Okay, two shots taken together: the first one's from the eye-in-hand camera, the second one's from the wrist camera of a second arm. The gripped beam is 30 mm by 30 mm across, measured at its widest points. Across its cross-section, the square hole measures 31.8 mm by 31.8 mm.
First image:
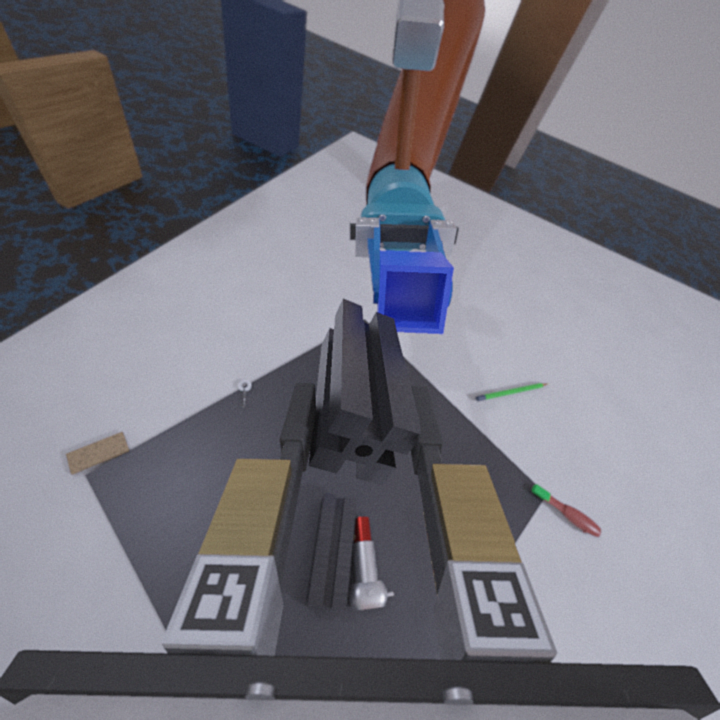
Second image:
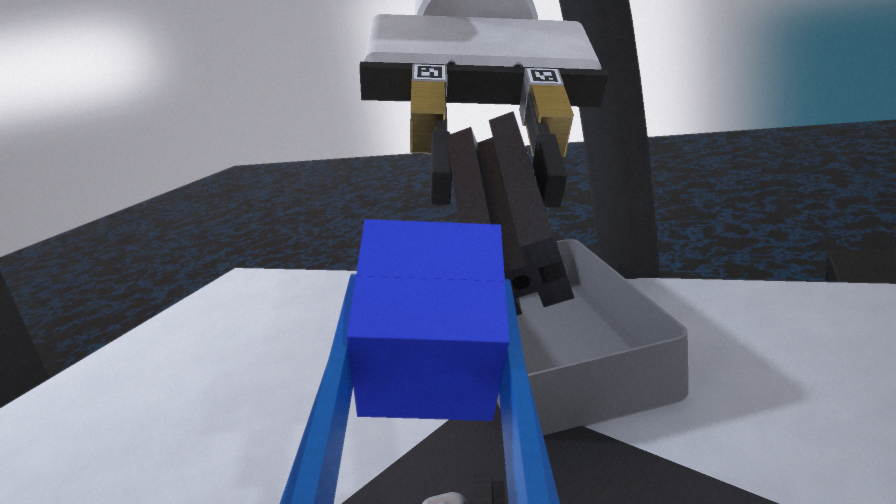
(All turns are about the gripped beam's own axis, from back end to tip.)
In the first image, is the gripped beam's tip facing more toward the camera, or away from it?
away

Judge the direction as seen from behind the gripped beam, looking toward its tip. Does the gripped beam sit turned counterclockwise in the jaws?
no

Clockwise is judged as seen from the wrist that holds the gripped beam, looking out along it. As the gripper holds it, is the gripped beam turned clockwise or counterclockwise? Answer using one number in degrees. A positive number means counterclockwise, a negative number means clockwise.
-23
